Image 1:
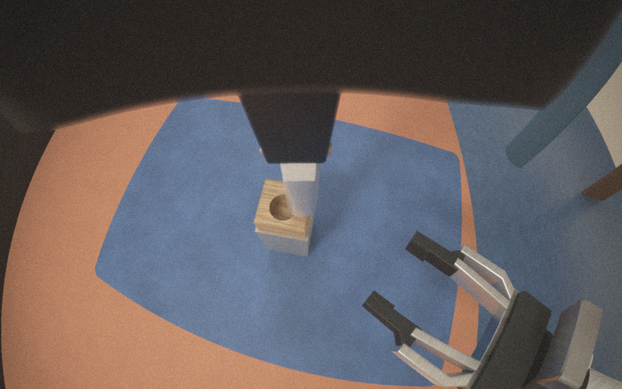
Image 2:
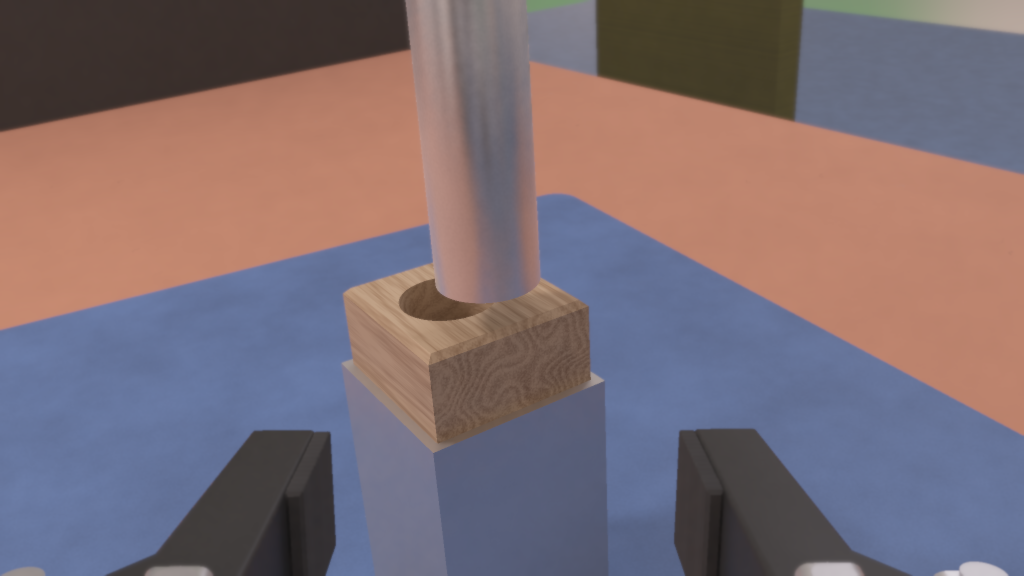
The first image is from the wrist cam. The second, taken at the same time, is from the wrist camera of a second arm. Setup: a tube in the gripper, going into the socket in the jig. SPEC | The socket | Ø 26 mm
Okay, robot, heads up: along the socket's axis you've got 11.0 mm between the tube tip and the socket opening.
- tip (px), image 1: (301, 203)
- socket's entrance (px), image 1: (283, 207)
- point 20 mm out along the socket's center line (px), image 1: (281, 198)
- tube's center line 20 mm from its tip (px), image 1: (301, 194)
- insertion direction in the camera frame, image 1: [-0.02, 0.41, 0.91]
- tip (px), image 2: (488, 279)
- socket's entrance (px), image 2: (448, 297)
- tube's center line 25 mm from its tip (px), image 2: (480, 182)
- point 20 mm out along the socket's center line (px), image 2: (441, 226)
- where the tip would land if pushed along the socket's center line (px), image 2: (491, 319)
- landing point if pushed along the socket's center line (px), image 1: (302, 208)
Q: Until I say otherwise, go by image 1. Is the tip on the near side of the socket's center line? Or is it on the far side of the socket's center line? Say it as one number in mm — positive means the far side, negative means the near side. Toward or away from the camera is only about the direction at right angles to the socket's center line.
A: -3
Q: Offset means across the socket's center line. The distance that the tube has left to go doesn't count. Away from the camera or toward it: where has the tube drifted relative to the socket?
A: Toward it
